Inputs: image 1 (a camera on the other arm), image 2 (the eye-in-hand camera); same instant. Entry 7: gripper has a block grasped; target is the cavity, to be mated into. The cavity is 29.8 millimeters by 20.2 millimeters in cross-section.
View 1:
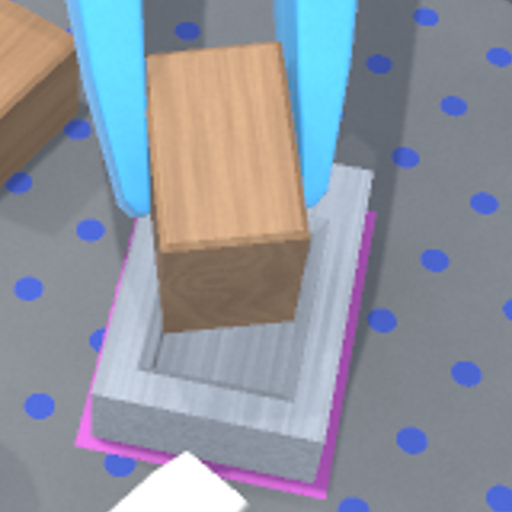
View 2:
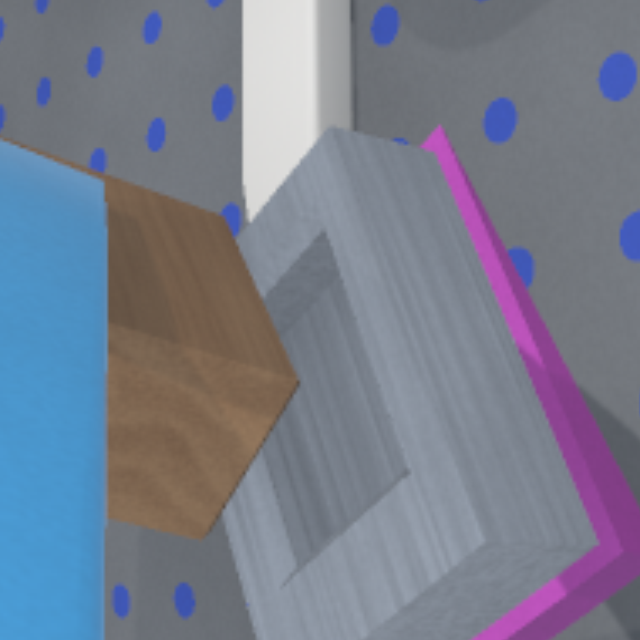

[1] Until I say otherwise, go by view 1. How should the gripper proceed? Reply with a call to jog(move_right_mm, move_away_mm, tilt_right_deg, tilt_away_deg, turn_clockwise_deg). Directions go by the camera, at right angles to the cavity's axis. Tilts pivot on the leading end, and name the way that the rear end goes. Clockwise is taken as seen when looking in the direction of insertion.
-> jog(3.8, -1.8, 1, 10, 18)
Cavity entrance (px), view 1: (235, 292)
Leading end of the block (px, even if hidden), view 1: (217, 239)
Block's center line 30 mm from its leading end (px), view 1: (222, 154)
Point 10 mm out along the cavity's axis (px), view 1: (240, 258)
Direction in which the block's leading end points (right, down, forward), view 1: [0.05, 0.36, 0.93]
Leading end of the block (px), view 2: (220, 372)
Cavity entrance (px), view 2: (295, 394)
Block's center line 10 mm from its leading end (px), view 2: (129, 345)
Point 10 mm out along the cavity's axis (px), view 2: (214, 384)
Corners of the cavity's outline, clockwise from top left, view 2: (309, 224), (391, 465), (281, 565), (215, 334)
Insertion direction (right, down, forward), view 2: [0.78, 0.20, 0.59]
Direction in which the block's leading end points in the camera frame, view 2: [0.82, 0.33, 0.47]
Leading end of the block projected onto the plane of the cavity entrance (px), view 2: (318, 384)
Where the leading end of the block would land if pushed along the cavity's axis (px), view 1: (212, 279)
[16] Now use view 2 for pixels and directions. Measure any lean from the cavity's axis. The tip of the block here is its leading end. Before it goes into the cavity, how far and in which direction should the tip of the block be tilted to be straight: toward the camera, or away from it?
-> 6° away from the camera
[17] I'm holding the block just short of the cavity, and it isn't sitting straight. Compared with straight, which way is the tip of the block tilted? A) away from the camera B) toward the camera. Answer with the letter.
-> B
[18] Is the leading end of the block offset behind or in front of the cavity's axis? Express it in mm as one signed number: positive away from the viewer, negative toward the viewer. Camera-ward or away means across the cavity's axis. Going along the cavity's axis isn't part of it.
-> -4.0
